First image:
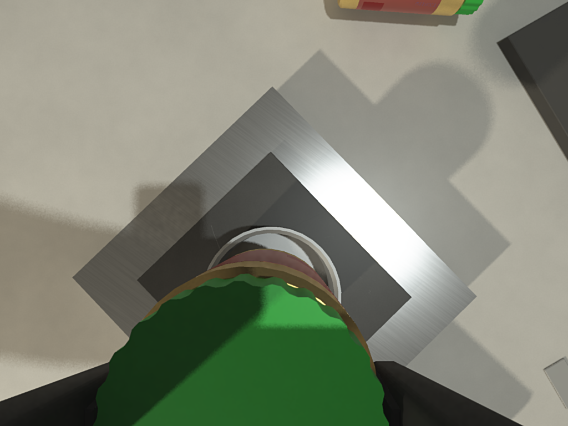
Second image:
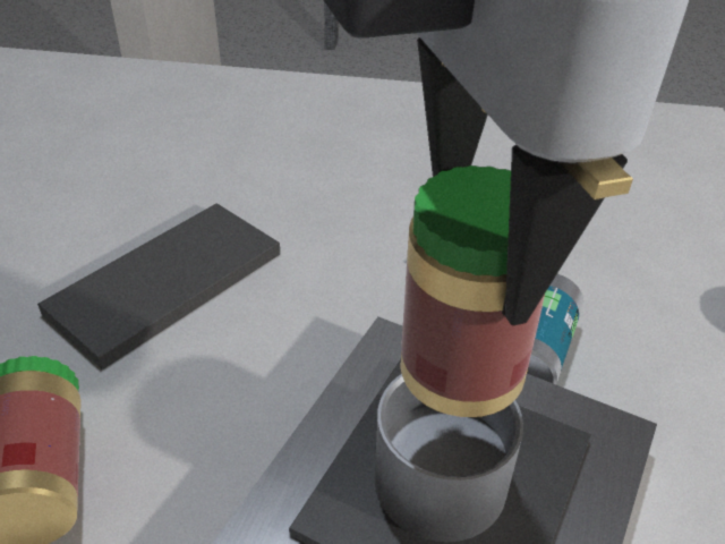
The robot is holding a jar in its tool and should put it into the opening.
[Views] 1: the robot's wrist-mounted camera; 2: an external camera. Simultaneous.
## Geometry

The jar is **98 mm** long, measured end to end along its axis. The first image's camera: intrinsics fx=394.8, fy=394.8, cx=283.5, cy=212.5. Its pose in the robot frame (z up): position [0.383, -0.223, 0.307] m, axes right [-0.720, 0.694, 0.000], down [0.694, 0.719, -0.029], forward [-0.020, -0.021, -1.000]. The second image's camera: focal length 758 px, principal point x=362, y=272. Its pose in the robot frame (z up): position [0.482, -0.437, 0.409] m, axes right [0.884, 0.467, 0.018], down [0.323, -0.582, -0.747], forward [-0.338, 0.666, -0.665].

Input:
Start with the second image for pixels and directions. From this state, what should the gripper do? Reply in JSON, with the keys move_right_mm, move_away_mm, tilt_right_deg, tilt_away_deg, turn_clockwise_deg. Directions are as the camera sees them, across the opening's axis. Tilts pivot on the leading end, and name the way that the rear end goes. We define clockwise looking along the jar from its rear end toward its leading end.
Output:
{"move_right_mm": -2.2, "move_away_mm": 0.6, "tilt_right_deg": 1, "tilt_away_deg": 0, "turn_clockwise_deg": 0}
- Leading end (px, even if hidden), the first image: x=264, y=316
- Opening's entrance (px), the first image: x=271, y=296
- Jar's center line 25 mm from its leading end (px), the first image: x=261, y=331
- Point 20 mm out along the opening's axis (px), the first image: x=270, y=304
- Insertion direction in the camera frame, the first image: [0.00, 0.03, 1.00]
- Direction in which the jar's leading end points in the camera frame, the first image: [0.00, 0.04, 1.00]
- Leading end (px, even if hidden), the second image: x=462, y=369
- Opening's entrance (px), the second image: x=450, y=417
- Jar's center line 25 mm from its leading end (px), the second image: x=467, y=333
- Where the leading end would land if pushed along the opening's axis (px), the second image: x=454, y=418
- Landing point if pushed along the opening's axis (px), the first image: x=268, y=299
